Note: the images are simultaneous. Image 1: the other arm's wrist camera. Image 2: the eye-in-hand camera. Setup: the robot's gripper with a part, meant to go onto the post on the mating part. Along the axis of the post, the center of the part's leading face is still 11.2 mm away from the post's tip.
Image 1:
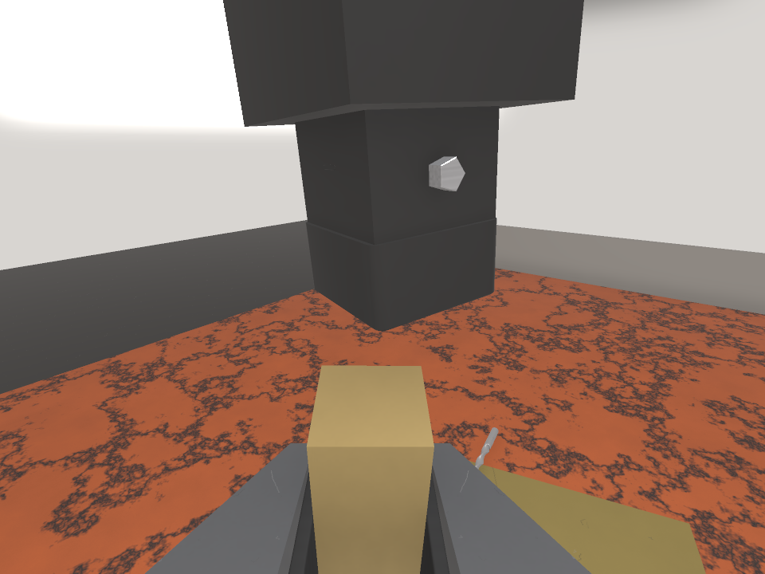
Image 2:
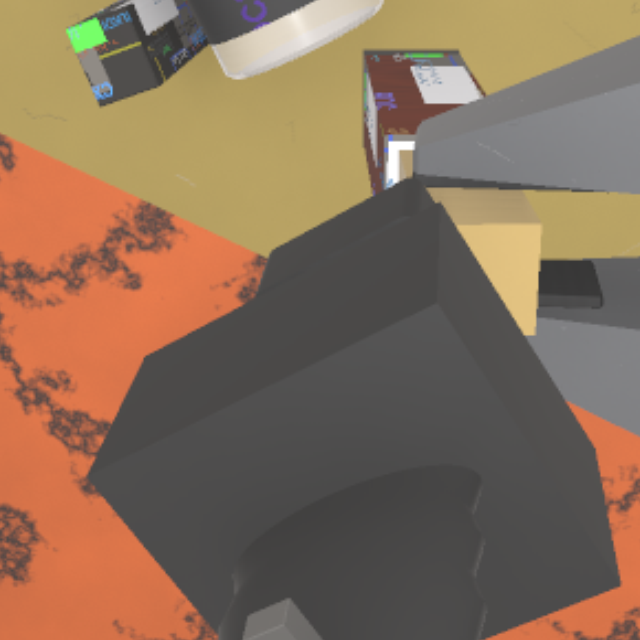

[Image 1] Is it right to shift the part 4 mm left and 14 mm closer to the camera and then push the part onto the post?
Not yet. Swing the part's rear end 5° right and 7° closer to the camera, pivoting on its leading end. Twist it 32° clockwise, as seen from its rear end. Then make that move, and guide it straight on.
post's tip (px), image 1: (371, 401)
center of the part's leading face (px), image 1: (400, 290)
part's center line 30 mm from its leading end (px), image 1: (389, 86)
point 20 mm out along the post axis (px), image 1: (372, 278)
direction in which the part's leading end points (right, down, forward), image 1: [0.06, 0.93, 0.35]
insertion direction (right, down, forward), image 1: [-0.02, 0.89, 0.46]
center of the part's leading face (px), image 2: (384, 283)
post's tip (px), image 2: (478, 281)
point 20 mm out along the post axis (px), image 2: (502, 346)
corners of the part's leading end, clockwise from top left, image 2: (263, 253), (416, 171), (505, 313), (356, 385)
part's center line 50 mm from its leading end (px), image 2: (350, 559)
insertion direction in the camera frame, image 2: [-0.04, -0.33, 0.94]
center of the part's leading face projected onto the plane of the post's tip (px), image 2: (379, 251)
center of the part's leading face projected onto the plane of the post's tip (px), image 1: (397, 346)
